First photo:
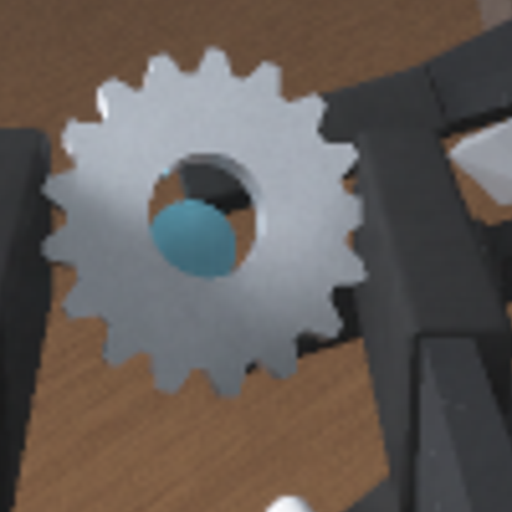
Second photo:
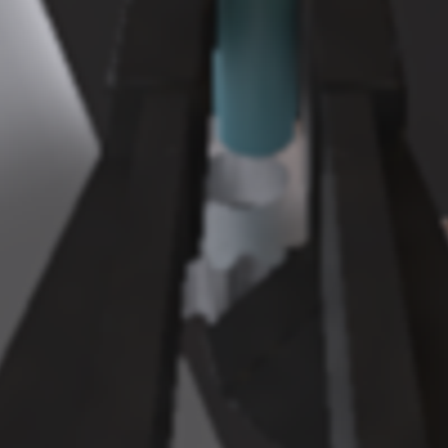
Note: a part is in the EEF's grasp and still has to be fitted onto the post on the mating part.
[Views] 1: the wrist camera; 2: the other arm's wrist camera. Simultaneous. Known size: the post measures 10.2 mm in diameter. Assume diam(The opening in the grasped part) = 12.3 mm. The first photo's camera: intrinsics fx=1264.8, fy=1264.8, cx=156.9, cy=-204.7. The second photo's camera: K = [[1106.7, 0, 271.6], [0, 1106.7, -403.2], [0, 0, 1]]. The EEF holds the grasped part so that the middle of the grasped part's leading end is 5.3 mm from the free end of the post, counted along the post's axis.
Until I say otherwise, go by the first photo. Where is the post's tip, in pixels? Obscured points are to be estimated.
(190, 248)
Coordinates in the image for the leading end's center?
(200, 222)
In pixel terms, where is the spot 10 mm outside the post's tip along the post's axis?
(189, 241)
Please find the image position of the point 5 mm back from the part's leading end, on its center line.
(205, 217)
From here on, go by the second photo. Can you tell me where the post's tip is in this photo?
(256, 131)
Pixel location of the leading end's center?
(241, 177)
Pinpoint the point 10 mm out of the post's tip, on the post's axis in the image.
(256, 199)
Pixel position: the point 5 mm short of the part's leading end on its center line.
(241, 214)
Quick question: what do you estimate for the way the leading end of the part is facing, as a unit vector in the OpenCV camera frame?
[0.00, -1.00, -0.09]
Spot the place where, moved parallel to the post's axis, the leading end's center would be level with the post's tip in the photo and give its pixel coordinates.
(241, 140)
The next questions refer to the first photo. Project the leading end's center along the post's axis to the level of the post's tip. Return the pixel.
(200, 226)
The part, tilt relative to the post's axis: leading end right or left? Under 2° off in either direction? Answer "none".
Left
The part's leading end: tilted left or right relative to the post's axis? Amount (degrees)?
6° left
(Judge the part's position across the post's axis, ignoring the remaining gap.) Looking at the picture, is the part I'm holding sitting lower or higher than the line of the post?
higher
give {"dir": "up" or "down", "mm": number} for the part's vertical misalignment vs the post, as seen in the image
{"dir": "up", "mm": 2}
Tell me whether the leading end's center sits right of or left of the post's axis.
Right
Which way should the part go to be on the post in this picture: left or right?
left
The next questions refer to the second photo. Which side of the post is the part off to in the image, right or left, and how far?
Left, 2 mm
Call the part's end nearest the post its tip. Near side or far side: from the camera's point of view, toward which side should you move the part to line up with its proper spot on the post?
Far side
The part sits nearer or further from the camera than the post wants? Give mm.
Nearer, 2 mm.
